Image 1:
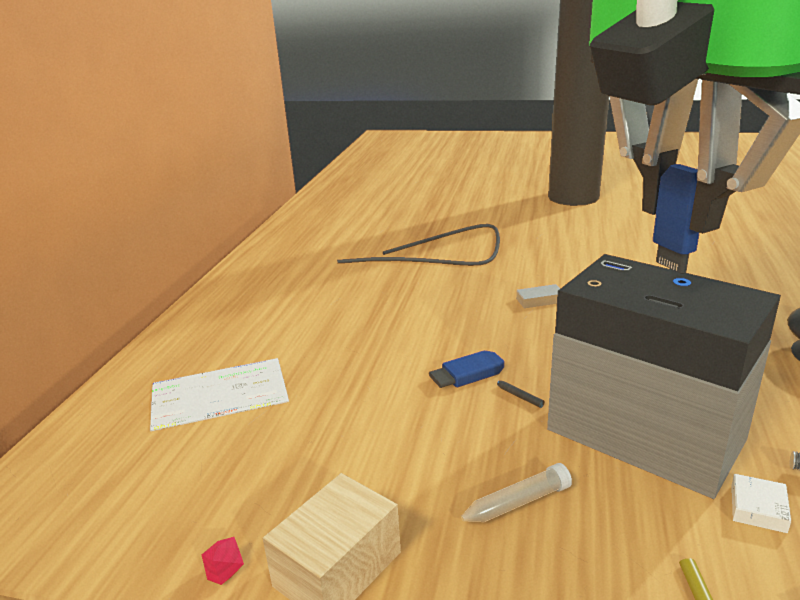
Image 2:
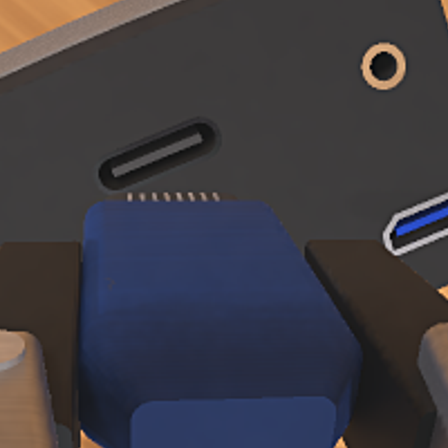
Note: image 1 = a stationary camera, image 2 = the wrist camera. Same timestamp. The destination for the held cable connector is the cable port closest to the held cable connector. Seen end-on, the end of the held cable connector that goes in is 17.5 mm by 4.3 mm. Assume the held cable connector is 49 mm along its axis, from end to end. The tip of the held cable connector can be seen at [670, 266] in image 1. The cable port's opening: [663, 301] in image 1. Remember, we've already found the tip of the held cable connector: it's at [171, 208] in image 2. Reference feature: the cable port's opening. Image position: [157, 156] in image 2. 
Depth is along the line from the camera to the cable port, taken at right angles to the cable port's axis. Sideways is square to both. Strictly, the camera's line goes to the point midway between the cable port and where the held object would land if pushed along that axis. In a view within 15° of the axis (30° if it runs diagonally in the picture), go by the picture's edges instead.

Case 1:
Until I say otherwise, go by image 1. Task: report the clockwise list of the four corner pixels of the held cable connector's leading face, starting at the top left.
[653, 261], [660, 259], [688, 272], [681, 274]

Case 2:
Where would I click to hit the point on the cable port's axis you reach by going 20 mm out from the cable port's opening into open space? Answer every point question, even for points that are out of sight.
[668, 265]

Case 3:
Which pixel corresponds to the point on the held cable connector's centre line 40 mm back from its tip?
[682, 188]

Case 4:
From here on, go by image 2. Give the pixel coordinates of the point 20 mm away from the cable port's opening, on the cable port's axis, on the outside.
[169, 196]

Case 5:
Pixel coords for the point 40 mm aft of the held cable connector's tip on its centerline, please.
[215, 368]

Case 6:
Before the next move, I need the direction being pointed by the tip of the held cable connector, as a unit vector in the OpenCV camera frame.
[-0.02, -0.38, 0.92]

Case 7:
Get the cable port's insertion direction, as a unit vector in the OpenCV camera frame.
[-0.02, -0.38, 0.92]

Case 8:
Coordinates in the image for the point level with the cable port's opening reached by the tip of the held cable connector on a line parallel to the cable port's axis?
[160, 170]

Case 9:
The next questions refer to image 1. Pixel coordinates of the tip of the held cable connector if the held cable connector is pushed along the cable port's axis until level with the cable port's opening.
[665, 300]

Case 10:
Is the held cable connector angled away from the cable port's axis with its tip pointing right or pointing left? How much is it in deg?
0°

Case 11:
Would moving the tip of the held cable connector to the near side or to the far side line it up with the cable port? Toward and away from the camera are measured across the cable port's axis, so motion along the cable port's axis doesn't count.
near side

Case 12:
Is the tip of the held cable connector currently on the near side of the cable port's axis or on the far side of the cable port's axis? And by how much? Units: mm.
far side, 2 mm

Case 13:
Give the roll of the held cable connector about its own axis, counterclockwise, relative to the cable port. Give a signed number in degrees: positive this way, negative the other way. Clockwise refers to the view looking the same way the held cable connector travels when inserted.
-23

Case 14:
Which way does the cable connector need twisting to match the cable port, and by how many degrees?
Counterclockwise, 23°
